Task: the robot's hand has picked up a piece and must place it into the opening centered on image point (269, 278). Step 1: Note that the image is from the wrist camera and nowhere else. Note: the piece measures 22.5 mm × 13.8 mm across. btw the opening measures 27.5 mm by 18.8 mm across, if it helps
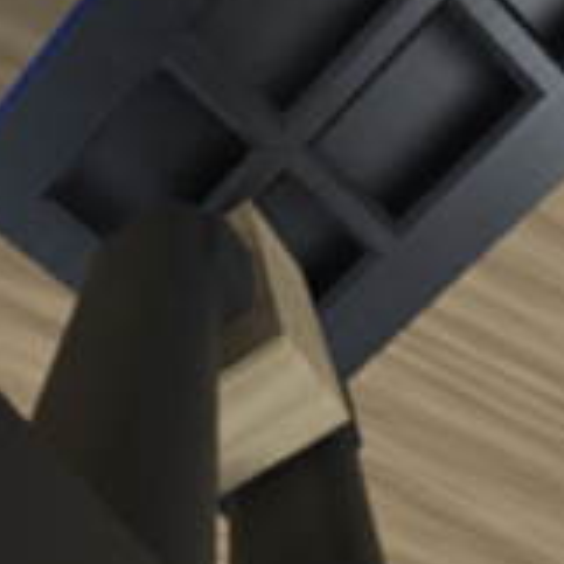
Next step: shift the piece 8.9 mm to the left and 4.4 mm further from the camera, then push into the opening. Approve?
Not yet. That move goes the wrong way. Swing the piece's rear end 4 degrees to the left and 4 degrees nearer to the camera, pivoting on its leading end. Turn it 13 degrees anticlockwise, as seen from its rear end. Shift the piece 8.9 mm to the right and 4.4 mm further from the camera. Then push it straight in.
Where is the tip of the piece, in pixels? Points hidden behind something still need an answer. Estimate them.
(213, 274)
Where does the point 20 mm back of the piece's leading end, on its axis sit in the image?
(221, 335)
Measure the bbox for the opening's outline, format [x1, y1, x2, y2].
[171, 179, 369, 368]
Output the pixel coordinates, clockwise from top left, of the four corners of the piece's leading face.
(135, 282), (246, 205), (291, 265), (182, 337)
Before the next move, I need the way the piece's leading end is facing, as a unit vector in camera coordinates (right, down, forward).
[-0.07, -0.50, 0.86]
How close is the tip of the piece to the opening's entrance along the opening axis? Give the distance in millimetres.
8.3 mm
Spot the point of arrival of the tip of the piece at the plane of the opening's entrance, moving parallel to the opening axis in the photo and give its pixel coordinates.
(213, 256)
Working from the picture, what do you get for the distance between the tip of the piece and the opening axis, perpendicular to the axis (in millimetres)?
9.9
